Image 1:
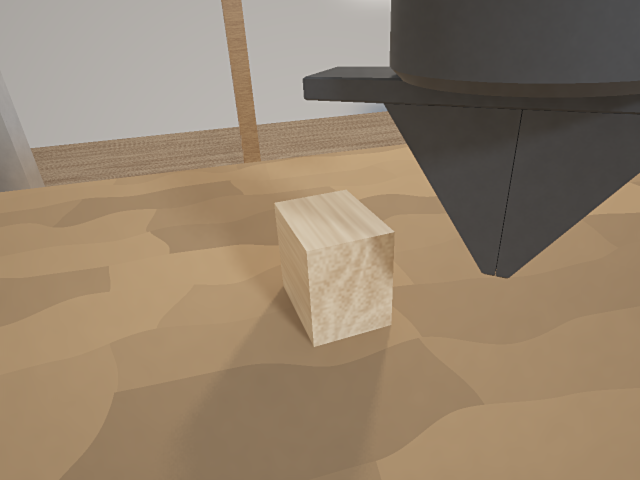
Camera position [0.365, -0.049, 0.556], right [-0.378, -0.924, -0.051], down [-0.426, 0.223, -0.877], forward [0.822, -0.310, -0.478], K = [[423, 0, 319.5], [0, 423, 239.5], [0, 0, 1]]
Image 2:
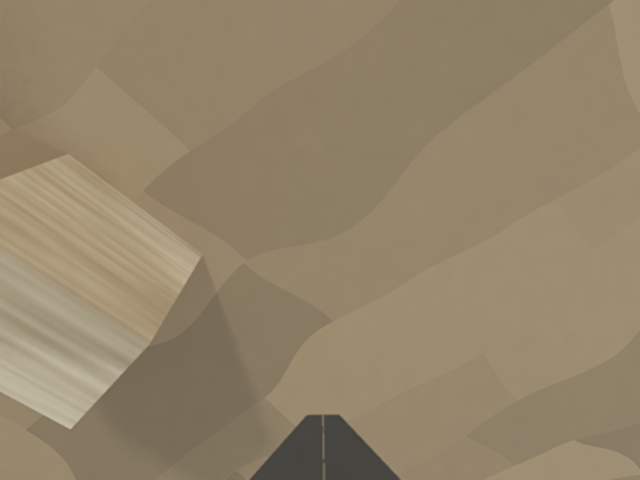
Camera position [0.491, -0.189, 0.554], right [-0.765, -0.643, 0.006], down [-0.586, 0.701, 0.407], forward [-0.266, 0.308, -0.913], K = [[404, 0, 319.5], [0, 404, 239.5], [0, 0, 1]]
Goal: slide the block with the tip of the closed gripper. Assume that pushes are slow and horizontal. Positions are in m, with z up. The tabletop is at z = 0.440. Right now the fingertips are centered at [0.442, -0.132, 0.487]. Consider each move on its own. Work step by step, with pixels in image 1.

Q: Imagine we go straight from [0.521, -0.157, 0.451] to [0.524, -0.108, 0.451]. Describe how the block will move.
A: Center of mass: [331, 262]
Path: [411, 243] to [320, 265]
Looking along the push, its line passes 0.017 m right of the center of mass.
Pushing on the right turns it counterclockwise.
Answer: It slides, and turns counterclockwise by about 45° (seen from above).

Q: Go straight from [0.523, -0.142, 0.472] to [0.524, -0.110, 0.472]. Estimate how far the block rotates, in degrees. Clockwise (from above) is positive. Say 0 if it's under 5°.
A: Center of mass: [331, 262]
Path: [384, 210] to [321, 223]
Looking along the push, its line passes 0.017 m right of the center of mass.
Pushing on the right turns it counterclockwise.
Answer: -38

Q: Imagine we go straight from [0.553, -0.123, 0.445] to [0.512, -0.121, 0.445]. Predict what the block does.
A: Center of mass: [331, 262]
Path: [325, 241] to [355, 280]
Looking along the push, its line passes 0.014 m left of the center of mass.
Pushing on the left turns it clockwise.
Answer: It slides, and turns clockwise by about 45° (seen from above).

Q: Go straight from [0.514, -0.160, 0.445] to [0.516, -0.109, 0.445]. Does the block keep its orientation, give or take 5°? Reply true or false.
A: Center of mass: [331, 262]
Path: [424, 259] to [328, 282]
Looking along the push, its line passes 0.009 m right of the center of mass.
Pushing on the right turns it counterclockwise.
Answer: false
